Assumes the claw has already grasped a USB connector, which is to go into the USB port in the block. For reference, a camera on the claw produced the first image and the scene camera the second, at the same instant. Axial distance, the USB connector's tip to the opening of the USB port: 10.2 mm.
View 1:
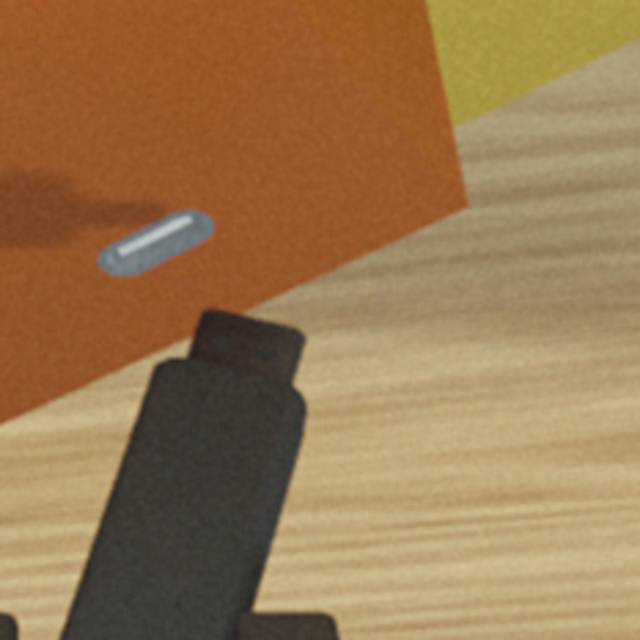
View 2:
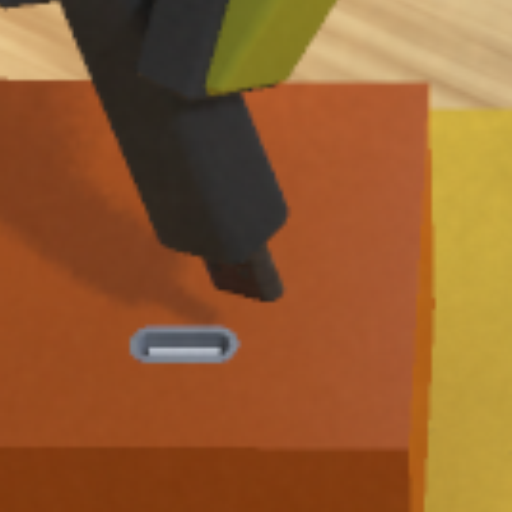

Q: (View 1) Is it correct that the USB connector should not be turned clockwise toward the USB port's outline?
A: Yes
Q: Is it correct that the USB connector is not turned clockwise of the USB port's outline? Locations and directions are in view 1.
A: No
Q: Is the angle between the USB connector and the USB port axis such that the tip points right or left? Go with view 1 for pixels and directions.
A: right
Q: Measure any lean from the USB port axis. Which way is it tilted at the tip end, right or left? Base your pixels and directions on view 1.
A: right
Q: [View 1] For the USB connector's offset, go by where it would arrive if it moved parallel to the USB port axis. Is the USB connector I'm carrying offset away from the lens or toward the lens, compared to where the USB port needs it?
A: It's offset toward the lens.
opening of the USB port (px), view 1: (155, 243)
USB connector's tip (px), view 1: (254, 325)
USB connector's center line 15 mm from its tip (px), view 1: (201, 488)
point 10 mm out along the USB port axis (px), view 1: (165, 345)
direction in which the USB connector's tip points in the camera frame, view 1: [0.28, -0.82, 0.51]
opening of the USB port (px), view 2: (183, 344)
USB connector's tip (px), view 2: (249, 289)
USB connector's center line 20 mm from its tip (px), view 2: (179, 118)
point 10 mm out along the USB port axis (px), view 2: (178, 273)
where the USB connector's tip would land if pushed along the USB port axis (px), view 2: (254, 361)
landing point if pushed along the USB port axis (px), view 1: (240, 220)
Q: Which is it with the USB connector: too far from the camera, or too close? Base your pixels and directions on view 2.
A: Too close to the camera, 2.8 mm.
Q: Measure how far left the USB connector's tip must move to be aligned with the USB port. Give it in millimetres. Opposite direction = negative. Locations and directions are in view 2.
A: 6.4
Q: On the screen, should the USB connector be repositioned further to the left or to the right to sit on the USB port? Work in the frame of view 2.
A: It should be repositioned further to the left.
